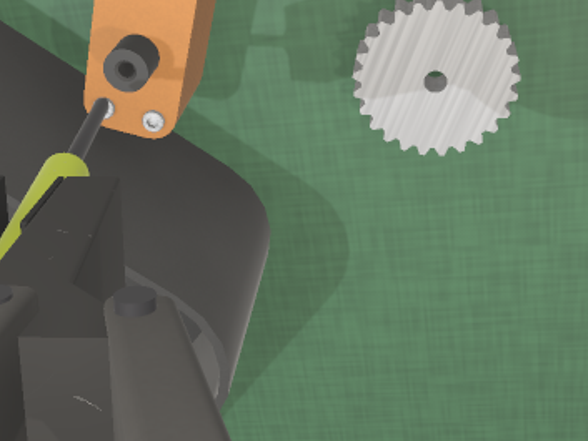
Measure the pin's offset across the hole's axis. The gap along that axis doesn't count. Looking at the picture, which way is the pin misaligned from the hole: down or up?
Down

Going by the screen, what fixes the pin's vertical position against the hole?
Bring it higher

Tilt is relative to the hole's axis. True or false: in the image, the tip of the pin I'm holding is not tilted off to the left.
False

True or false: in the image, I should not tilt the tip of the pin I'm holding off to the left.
True

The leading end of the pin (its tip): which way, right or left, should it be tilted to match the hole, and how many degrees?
Right, 8°

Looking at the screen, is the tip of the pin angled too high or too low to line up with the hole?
Too low

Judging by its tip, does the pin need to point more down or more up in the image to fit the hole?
up

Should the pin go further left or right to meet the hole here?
right

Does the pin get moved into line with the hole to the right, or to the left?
right
